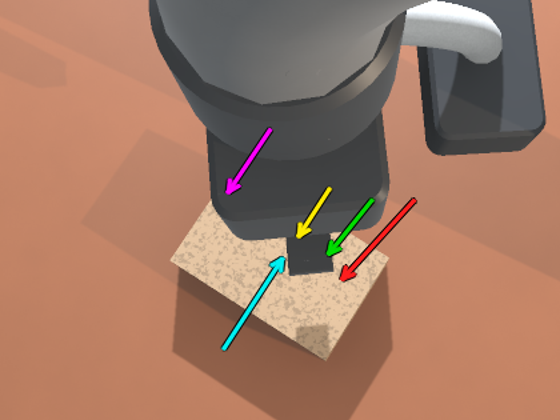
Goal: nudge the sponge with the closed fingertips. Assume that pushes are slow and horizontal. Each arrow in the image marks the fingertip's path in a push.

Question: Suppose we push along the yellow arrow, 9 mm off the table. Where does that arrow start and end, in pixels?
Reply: From [329, 189] to [299, 235]

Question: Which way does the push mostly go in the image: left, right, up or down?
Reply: down

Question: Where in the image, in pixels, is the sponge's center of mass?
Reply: [281, 262]

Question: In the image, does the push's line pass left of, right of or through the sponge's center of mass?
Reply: Through it

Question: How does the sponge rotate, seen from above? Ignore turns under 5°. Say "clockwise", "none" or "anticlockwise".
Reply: none
